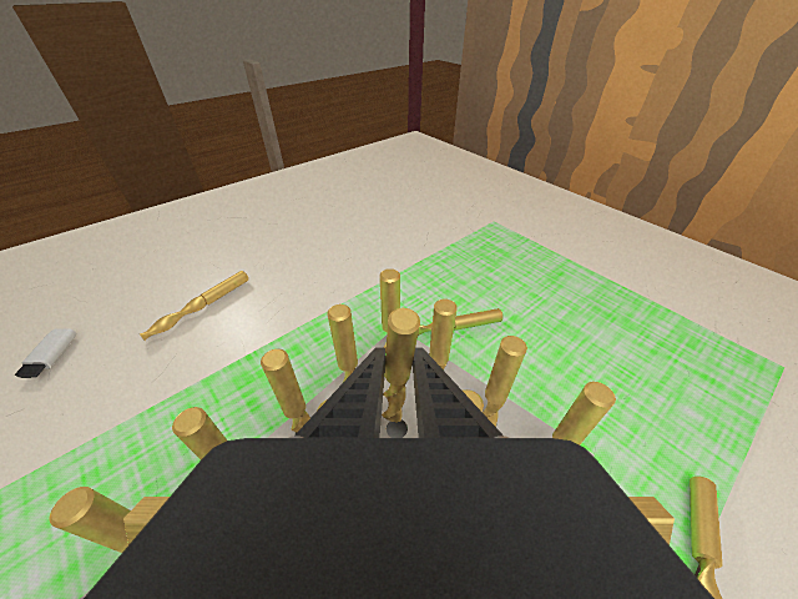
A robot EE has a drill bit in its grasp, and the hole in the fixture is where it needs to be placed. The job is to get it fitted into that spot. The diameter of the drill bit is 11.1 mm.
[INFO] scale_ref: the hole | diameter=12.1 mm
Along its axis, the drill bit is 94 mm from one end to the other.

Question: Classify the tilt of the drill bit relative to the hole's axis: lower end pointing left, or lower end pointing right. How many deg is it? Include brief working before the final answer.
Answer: Lower end at [391, 416]
50 mm back along its center line: [396, 376]
If it were straight, that would be at [390, 362]
The difference has a component of 6.6 px right
At about 2.25 px/mm, that's 6.6 / 2.25 = 2.9 mm
Its back end leans asin(2.9 / 50) = 3° that way, so its lower end points left
So: Left, 3°

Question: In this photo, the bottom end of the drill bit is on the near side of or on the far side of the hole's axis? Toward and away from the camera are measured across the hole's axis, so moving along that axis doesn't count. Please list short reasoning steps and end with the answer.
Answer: Lower end at [391, 416], hole at [396, 428]
Gap along the axis ≈ 7.5 mm
Pushed straight in, it lands at [391, 423]
Its miss has a component of 5.4 px to the far side
Scale that way ≈ 1.7 px/mm
Offset = 5.4 / 1.7 = 3.2 mm
So: Far side

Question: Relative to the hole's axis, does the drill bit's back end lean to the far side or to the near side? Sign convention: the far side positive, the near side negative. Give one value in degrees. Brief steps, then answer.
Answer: If it were straight, the drill bit would be seen about 28° from end-on
It's seen about 20° from end-on
Its back end leans 28 - 20 = 8° to the near side, so its lower end points to the far side
So: -8

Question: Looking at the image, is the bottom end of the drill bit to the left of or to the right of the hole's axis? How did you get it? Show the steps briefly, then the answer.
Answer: Lower end at [391, 416], hole at [396, 428]
Gap along the axis ≈ 7.5 mm
Pushed straight in, it lands at [391, 423]
Its miss has a component of 5.0 px left
Scale that way ≈ 1.78 px/mm
Offset = 5.0 / 1.78 = 2.8 mm
So: Left

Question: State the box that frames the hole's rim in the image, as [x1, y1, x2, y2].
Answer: [386, 418, 407, 439]

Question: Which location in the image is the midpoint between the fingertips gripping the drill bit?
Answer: [399, 356]

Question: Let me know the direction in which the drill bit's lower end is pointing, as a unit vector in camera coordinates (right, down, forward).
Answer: [-0.06, 0.62, 0.78]

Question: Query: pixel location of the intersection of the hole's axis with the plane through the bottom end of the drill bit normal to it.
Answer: [396, 422]
